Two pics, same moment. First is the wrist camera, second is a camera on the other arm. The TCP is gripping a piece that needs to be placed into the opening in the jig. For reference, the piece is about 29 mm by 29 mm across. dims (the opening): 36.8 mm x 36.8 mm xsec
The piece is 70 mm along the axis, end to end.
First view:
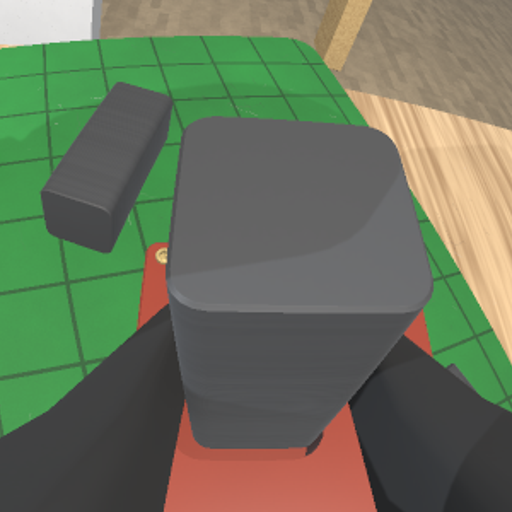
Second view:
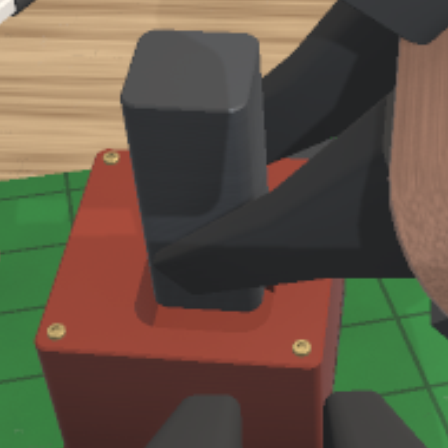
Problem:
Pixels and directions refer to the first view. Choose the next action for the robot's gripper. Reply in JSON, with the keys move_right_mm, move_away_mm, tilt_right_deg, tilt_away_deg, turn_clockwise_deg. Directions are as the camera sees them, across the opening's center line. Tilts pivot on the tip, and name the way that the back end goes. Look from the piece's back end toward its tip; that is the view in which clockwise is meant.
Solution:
{"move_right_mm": -2.0, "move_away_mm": 1.0, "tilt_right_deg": 0, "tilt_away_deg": 0, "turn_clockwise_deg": 0}
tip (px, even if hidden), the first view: (253, 390)
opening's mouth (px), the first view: (246, 386)
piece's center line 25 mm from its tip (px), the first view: (263, 350)
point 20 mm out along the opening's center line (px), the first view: (252, 355)
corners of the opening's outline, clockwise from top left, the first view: (174, 317), (315, 320), (326, 458), (167, 458)
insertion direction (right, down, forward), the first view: [-0.11, 0.59, 0.80]
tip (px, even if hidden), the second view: (214, 270)
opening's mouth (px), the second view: (208, 278)
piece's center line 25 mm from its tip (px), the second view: (206, 205)
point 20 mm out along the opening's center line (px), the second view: (202, 226)
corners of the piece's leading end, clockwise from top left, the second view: (173, 230), (271, 236), (258, 312), (154, 306)
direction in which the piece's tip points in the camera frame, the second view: [0.02, 0.69, 0.72]
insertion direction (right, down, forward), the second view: [0.02, 0.69, 0.72]
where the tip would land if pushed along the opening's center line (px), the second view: (214, 273)
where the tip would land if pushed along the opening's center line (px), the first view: (253, 392)
